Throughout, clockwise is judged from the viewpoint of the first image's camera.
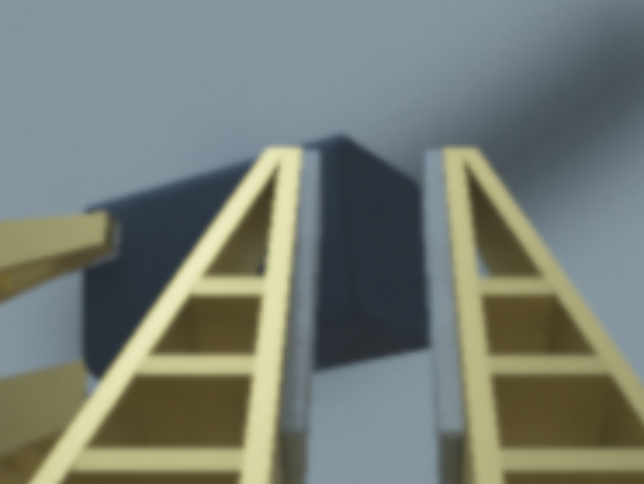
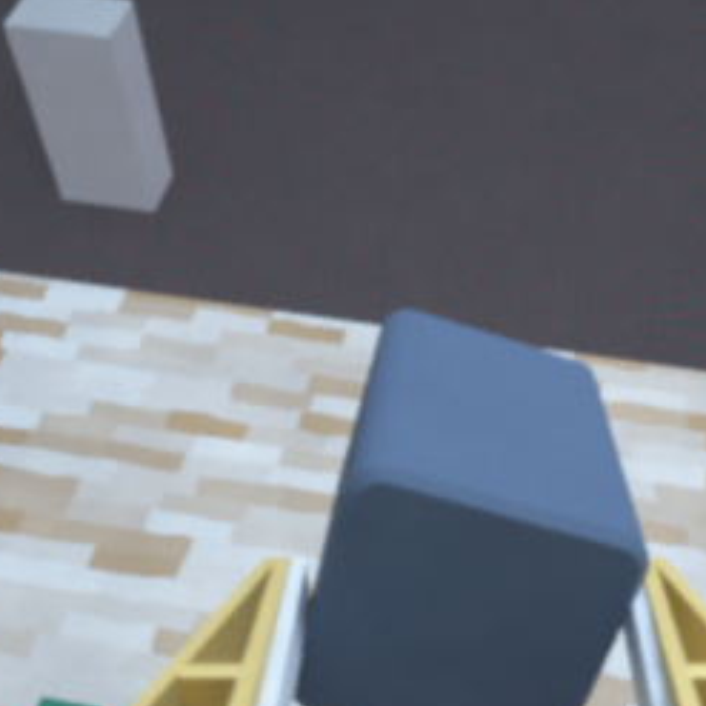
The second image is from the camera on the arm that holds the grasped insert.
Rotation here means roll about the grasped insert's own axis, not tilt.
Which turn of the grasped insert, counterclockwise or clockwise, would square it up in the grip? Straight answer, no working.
Clockwise
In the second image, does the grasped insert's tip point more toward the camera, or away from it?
Away
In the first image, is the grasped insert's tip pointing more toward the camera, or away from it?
Toward
